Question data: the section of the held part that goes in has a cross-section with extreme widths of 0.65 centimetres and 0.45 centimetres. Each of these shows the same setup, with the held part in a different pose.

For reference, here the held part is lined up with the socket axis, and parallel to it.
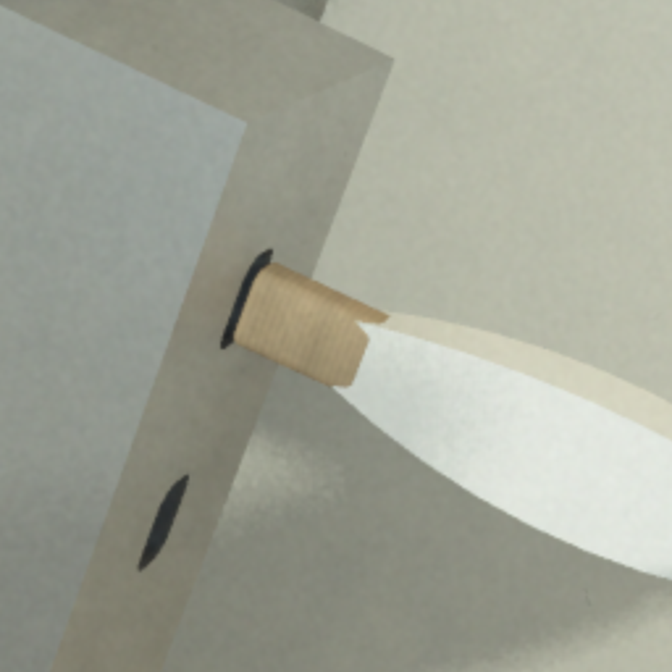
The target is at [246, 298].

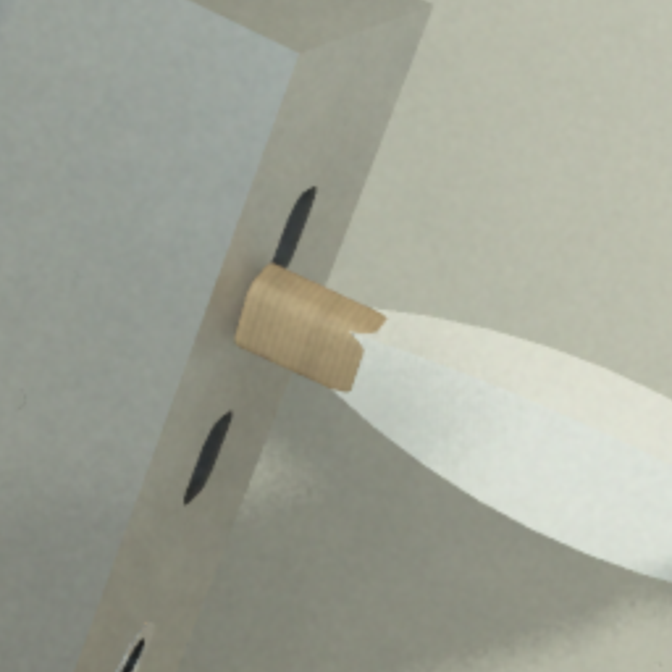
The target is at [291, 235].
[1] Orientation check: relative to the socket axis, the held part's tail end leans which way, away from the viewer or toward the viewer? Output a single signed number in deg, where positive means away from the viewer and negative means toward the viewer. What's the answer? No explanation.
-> 0.2
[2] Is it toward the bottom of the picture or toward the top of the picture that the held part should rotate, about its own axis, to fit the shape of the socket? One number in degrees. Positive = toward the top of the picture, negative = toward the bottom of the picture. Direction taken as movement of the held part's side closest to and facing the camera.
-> 15.3
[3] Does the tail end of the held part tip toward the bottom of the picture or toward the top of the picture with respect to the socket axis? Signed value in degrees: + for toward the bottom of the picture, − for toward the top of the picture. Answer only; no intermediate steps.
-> -0.1
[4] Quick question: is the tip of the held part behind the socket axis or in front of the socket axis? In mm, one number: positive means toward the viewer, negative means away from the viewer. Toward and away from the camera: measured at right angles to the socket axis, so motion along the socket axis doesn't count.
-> 3.1
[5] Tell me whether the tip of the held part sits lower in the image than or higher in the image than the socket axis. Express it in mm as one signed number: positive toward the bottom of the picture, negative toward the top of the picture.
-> 6.0
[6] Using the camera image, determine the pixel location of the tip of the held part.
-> [252, 303]
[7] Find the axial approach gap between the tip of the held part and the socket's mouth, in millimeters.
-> 0.2 mm

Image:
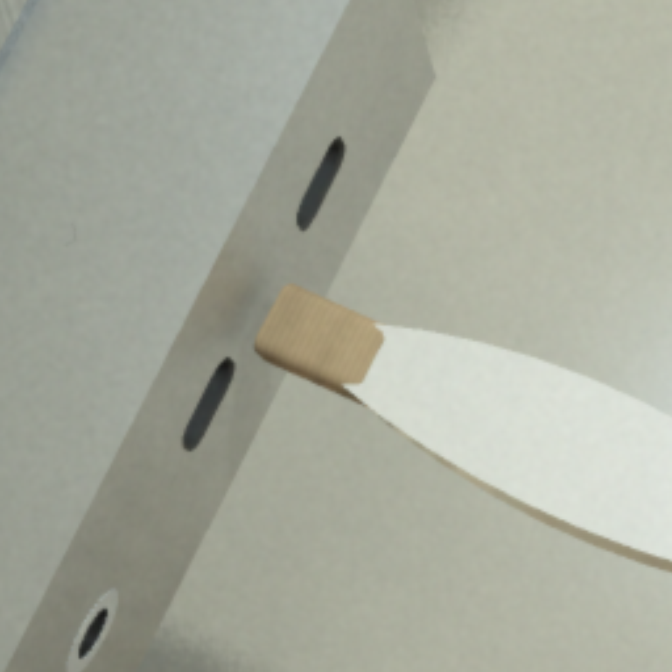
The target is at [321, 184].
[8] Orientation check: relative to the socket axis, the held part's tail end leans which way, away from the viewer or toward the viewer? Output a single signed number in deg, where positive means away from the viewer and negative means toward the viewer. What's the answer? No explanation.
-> -7.8
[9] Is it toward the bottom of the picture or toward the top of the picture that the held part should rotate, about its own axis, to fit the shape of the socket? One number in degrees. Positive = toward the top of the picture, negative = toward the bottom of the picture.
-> -1.6
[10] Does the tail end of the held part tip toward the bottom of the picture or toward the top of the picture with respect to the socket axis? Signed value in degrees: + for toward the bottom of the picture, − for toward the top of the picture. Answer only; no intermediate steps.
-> -0.7
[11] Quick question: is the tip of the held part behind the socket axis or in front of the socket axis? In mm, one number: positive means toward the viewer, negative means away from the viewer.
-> 1.3
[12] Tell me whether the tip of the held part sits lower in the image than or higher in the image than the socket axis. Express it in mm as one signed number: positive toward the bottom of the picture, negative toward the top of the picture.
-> 11.7
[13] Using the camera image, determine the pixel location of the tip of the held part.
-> [276, 321]
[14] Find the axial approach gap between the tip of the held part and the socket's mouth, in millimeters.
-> 1.6 mm

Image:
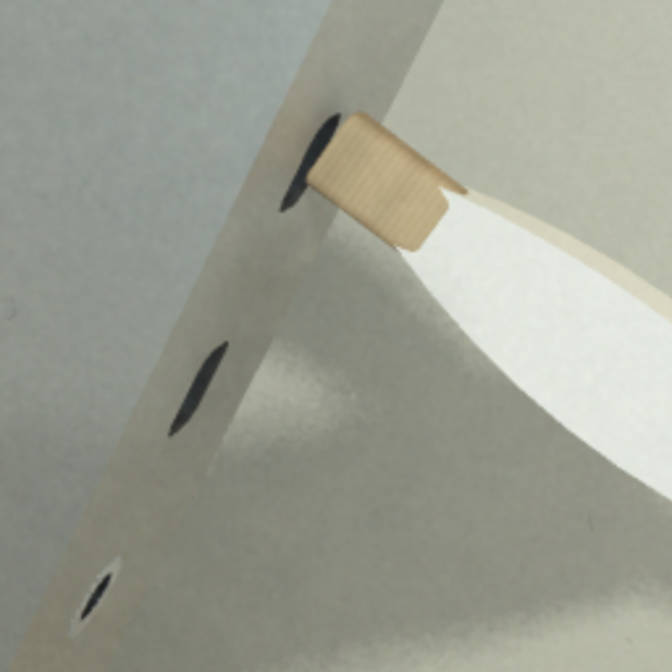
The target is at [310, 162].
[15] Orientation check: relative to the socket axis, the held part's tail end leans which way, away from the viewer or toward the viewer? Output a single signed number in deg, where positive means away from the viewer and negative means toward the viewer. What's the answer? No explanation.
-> 2.5
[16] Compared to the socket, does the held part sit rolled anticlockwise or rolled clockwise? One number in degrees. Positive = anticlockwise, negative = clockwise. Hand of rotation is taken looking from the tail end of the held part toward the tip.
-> -5.1
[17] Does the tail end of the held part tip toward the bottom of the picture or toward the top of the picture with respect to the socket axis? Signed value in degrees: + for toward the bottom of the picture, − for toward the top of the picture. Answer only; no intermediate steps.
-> 7.0
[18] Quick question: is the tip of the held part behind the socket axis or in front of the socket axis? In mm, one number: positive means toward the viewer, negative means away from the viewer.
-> -0.3
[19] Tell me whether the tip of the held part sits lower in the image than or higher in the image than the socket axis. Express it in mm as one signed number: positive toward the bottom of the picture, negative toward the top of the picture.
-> -1.9
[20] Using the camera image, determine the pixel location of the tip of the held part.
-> [333, 145]
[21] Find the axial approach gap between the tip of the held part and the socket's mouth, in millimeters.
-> 0.7 mm

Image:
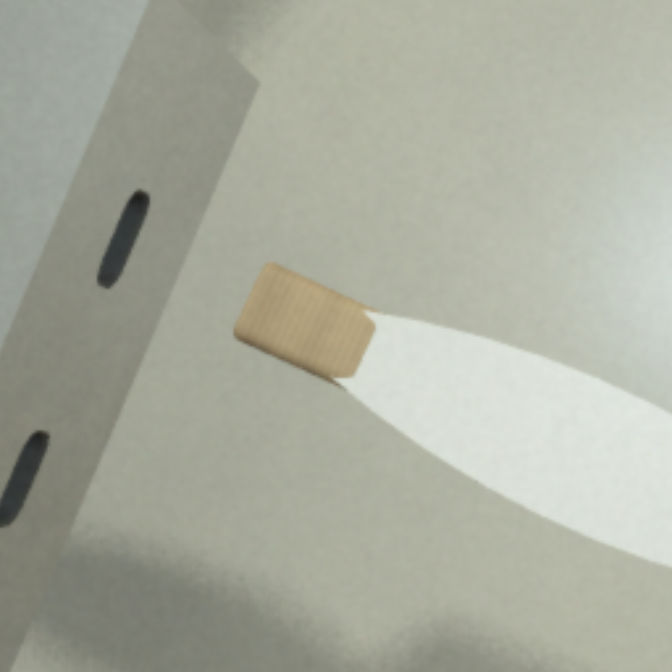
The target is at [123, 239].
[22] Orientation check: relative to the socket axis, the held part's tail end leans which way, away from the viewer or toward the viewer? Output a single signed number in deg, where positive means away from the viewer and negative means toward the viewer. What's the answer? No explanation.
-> 0.1
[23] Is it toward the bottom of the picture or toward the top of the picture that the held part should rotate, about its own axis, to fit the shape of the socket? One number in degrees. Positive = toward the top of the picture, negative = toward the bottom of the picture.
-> 0.1
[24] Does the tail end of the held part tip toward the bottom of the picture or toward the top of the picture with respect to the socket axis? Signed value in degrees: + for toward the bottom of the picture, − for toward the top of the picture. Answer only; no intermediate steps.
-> 2.1
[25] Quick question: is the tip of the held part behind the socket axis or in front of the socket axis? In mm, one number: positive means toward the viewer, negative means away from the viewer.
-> 5.3
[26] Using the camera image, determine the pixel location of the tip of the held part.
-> [253, 300]
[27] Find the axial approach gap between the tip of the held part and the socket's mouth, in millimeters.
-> 11.8 mm

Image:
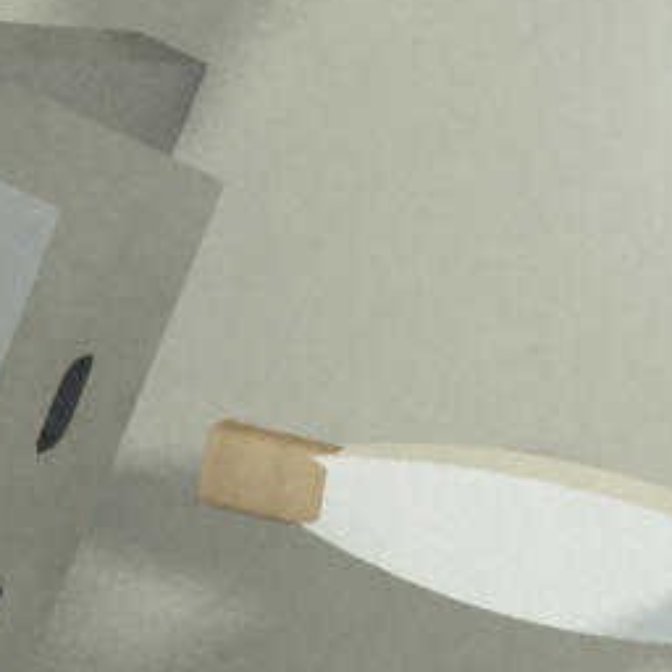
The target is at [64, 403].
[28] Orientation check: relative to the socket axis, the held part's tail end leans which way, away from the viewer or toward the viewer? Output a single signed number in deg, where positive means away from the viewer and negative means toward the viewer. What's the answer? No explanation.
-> -4.6
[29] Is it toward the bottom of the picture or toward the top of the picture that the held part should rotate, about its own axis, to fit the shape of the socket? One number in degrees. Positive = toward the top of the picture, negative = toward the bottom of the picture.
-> 1.8
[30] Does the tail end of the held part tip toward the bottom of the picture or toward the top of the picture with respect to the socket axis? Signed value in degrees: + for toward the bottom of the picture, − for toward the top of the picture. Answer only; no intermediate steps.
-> -11.2
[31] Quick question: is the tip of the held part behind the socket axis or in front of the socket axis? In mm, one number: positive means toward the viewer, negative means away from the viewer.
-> -2.0
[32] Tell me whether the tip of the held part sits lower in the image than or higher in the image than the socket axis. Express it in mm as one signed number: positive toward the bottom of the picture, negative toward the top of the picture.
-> -0.6
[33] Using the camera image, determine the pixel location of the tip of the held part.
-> [211, 460]
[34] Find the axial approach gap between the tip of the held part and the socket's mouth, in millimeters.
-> 11.1 mm

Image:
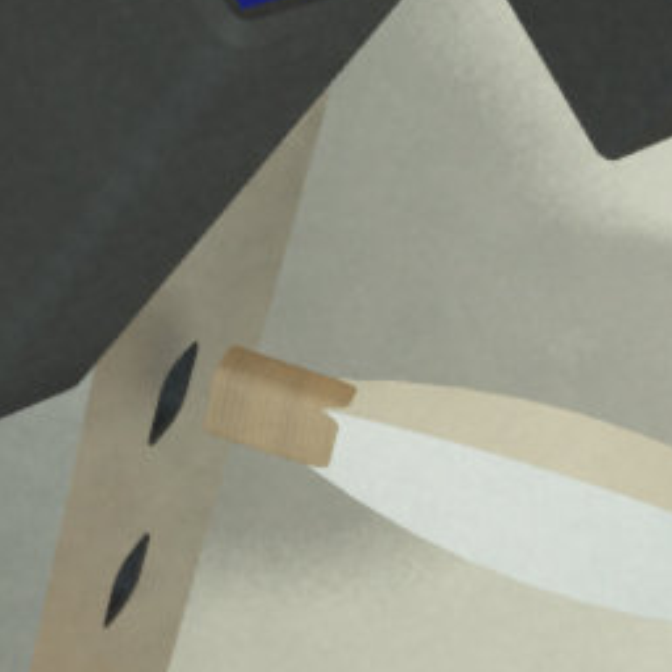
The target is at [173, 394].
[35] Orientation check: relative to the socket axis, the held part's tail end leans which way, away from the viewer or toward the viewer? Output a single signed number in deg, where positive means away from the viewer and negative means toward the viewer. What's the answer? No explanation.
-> 2.9
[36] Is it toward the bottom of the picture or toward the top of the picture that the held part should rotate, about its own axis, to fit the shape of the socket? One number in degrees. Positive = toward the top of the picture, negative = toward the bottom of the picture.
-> -1.1
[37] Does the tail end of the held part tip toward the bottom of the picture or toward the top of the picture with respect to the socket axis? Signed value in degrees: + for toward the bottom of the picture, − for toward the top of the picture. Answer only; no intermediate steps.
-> -6.5
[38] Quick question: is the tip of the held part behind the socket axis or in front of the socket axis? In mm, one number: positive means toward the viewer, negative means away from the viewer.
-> -0.8
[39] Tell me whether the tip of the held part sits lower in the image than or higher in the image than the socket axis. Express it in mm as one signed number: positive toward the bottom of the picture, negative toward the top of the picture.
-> -1.7
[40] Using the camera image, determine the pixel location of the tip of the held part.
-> [217, 387]
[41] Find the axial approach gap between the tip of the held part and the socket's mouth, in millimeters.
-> 2.4 mm

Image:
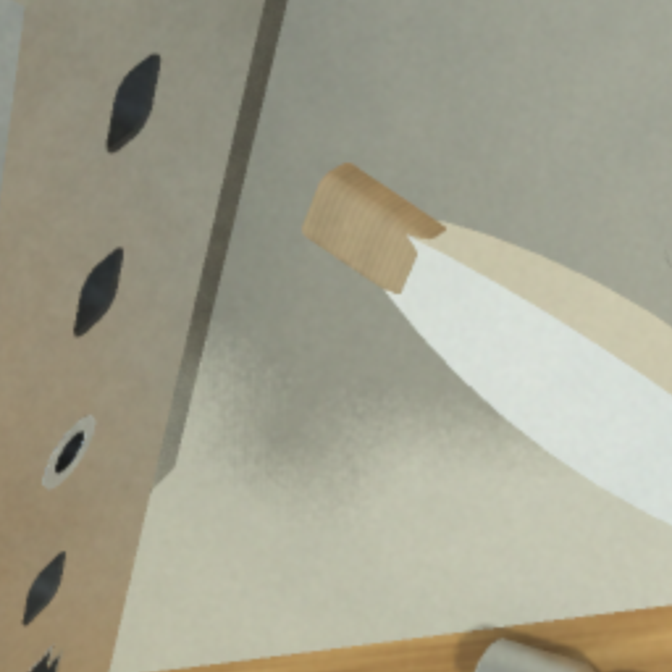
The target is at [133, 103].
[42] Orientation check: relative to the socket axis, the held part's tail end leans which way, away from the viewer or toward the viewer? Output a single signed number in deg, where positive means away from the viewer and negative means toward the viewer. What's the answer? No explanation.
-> -3.4
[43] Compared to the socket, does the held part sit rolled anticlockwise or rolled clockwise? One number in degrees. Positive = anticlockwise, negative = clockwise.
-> -8.0
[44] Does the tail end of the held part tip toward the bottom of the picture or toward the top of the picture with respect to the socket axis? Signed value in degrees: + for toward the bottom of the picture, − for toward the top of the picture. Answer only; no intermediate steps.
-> 4.6
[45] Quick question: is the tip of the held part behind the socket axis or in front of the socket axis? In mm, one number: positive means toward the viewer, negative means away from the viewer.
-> -5.5
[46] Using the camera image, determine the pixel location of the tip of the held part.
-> [324, 197]
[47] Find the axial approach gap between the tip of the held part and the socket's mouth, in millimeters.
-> 14.2 mm
